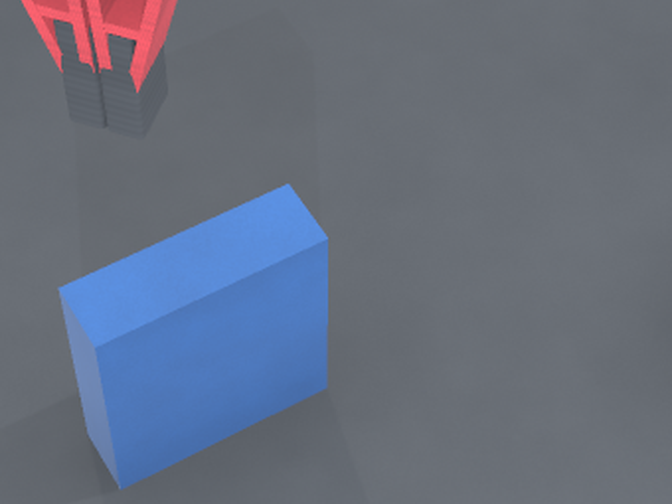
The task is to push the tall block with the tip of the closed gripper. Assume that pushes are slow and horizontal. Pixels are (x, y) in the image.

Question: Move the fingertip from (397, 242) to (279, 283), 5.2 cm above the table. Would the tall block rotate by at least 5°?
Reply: No
